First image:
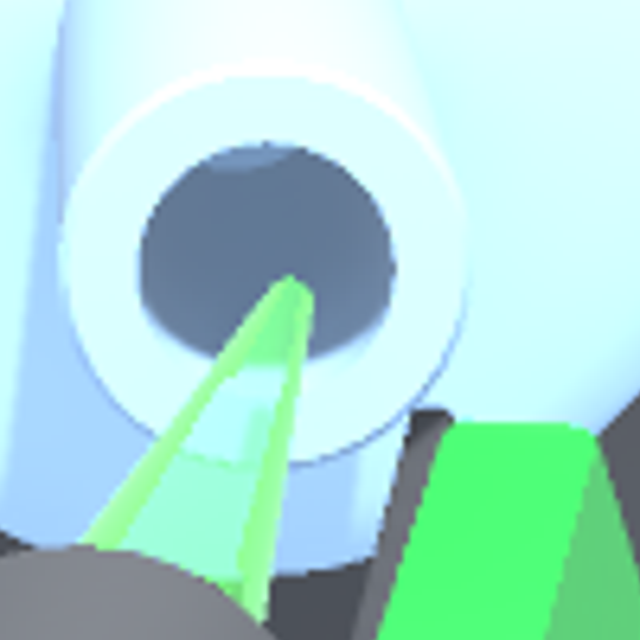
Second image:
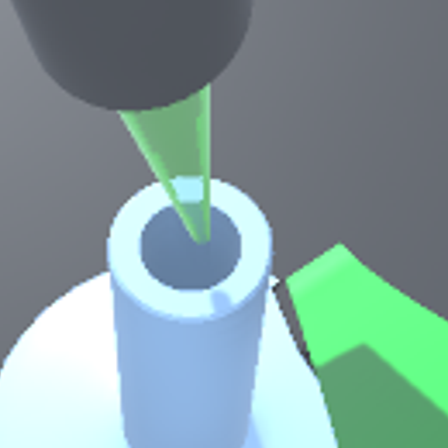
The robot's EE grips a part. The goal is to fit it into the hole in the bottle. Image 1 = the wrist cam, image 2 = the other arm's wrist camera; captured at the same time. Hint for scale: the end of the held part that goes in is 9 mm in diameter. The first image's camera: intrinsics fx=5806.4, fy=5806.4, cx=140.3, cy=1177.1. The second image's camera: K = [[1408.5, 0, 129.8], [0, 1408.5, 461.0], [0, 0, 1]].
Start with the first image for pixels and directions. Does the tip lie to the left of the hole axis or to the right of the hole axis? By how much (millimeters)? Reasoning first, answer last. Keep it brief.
Tip at (289, 302), hole at (266, 271)
Gap along the axis ≈ 2.6 mm
Pushed straight in, it lands at (287, 286)
Its miss has a component of 21.2 px to the right
Scale that way ≈ 26.23 px/mm
Offset = 21.2 / 26.23 = 0.8 mm
Answer: right, 0.8 mm
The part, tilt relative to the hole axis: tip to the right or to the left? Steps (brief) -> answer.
Tip at (289, 302)
30 mm back along its center line: (162, 602)
If it were straight, that would be at (325, 509)
The difference has a component of 161.6 px to the left
At about 30.24 px/mm, that's 161.6 / 30.24 = 5.3 mm
Its tail end leans asin(5.3 / 30) = 10° that way, so its tip points to the right
Answer: right
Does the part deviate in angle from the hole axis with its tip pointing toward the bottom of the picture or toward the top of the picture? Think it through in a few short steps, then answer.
Tip at (289, 302)
30 mm back along its center line: (162, 602)
If it were straight, that would be at (325, 509)
The difference has a component of 97.6 px toward the bottom of the picture
At about 29.33 px/mm, that's 97.6 / 29.33 = 3.3 mm
Its tail end leans asin(3.3 / 30) = 6° that way, so its tip points toward the top of the picture
Answer: up
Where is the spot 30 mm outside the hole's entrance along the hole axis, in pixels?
(298, 471)
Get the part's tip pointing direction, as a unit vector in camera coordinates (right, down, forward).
[0.16, -0.46, 0.87]
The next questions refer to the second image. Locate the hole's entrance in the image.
(190, 245)
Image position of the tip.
(201, 234)
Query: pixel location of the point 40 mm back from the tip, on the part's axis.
(145, 30)
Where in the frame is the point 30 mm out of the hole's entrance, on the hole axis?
(196, 50)
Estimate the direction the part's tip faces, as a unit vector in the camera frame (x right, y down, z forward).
[0.14, 0.18, 0.97]
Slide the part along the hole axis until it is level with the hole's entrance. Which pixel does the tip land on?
(200, 247)
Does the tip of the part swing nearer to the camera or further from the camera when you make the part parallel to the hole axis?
nearer
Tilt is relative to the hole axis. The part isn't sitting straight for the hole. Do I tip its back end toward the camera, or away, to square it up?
Away
